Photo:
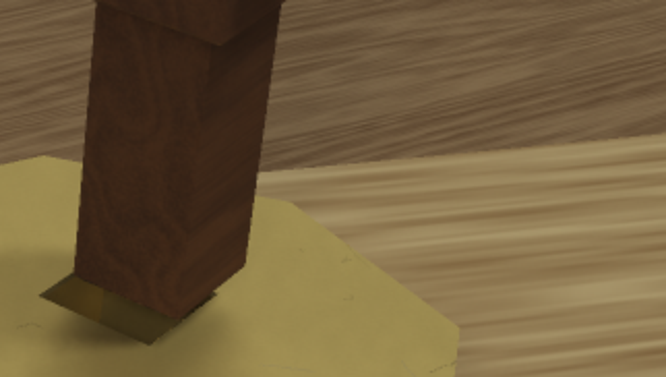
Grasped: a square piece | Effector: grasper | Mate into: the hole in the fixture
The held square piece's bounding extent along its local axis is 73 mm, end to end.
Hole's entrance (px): (128, 294)
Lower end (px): (158, 276)
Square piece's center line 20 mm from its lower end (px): (171, 167)
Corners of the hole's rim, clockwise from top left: (42, 295), (110, 249), (213, 293), (148, 343)
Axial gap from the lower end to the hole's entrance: 3.9 mm
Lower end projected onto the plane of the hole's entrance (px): (155, 297)

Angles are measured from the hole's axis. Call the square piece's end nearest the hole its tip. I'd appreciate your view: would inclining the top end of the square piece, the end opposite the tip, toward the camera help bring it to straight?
No

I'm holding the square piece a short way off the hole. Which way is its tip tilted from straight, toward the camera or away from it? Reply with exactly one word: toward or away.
away

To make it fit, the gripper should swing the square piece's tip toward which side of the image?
Left

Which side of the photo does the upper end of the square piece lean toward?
The left.

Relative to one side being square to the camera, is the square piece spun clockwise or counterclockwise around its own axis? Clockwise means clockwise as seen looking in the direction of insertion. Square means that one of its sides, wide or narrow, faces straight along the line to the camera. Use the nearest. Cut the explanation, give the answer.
Clockwise

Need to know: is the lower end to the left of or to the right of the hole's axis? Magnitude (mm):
4.3 mm right
